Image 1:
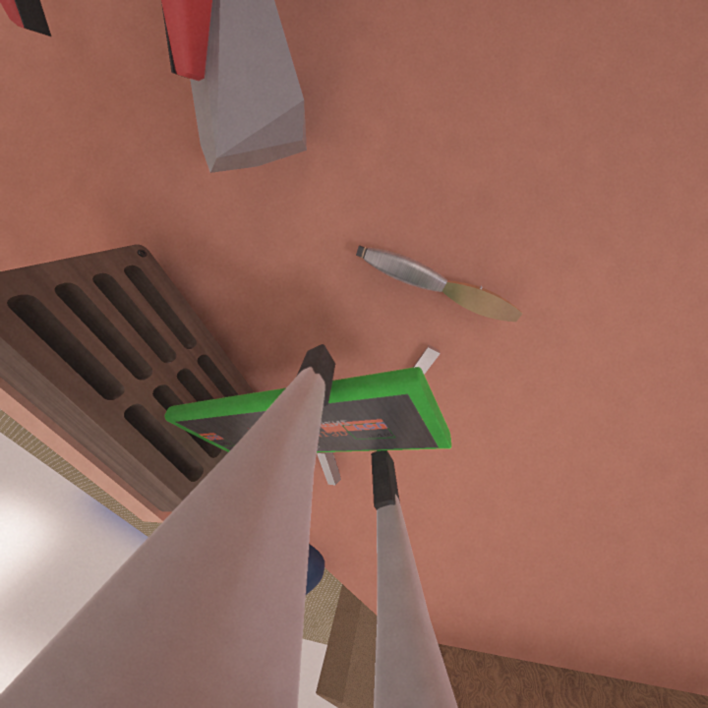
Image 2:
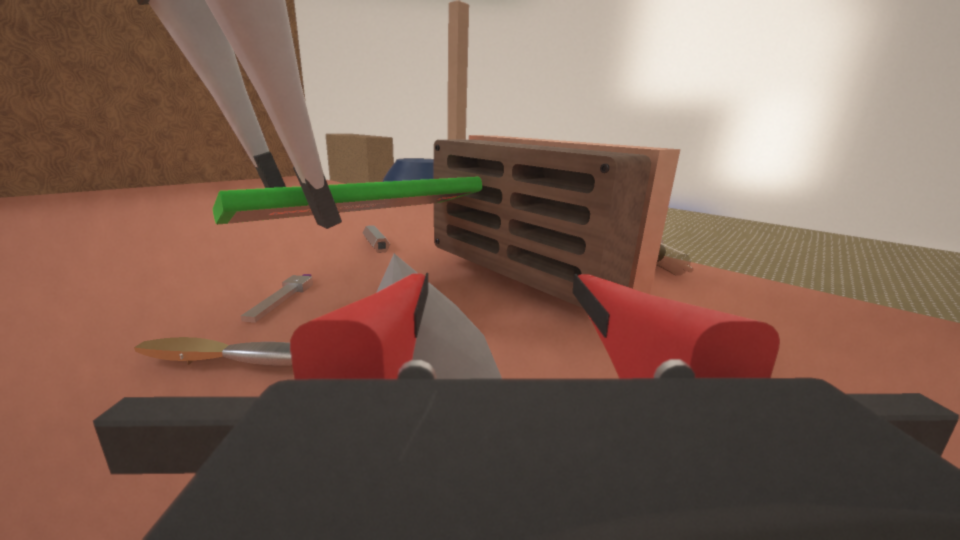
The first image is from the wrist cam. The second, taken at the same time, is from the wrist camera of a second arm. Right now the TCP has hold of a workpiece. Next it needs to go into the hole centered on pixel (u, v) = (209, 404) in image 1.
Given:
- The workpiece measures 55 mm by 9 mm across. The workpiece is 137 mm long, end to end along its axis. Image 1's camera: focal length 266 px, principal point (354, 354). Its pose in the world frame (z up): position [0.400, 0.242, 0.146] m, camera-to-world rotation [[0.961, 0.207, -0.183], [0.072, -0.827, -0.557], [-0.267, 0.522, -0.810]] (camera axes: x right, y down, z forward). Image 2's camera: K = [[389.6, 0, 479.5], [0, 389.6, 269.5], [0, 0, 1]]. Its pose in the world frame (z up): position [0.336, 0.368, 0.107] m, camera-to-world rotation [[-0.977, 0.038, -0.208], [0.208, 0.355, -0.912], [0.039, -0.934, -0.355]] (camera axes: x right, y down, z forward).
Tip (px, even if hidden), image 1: (206, 432)
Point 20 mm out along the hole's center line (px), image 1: (230, 399)
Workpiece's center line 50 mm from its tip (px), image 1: (269, 427)
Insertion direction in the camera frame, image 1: [-0.87, 0.24, 0.44]
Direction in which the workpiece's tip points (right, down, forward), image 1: [-0.89, 0.18, 0.42]
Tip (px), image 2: (457, 190)
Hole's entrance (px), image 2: (471, 214)
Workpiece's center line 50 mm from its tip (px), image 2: (389, 196)
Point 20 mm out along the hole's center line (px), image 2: (448, 218)
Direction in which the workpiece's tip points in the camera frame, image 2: [0.78, -0.19, 0.59]
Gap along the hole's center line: 4.5 mm
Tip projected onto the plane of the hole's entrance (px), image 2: (462, 190)
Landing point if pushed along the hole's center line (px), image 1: (202, 433)
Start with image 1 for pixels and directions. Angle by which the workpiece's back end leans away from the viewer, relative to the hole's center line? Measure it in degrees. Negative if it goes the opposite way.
2
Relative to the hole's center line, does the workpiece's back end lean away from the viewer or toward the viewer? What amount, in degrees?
Away, 2°
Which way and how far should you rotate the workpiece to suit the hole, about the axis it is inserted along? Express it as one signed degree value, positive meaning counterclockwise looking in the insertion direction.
-19°
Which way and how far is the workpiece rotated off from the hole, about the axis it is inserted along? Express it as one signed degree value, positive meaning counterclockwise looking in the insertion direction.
+19°
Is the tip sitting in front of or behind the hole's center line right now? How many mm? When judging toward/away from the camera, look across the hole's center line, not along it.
In front, 7.2 mm
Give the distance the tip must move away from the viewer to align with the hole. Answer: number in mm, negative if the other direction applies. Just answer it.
7.2
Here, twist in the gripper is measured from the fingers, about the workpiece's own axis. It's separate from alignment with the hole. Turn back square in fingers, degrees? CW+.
+19°
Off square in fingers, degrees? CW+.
-19°
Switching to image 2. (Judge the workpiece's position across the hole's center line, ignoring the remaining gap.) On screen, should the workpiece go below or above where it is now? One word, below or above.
below
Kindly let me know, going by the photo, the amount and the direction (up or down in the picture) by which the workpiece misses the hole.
Up, 17.2 mm
